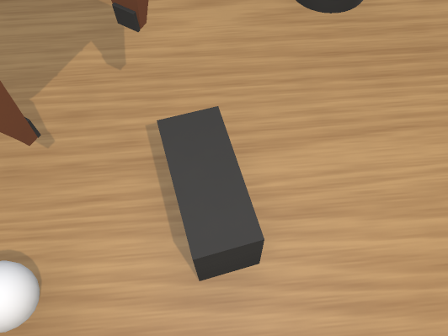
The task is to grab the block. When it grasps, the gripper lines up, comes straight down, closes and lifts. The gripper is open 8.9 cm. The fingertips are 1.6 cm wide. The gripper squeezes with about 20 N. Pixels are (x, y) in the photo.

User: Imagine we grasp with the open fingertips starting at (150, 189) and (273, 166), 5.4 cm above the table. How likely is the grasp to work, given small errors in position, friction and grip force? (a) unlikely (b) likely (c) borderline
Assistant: c
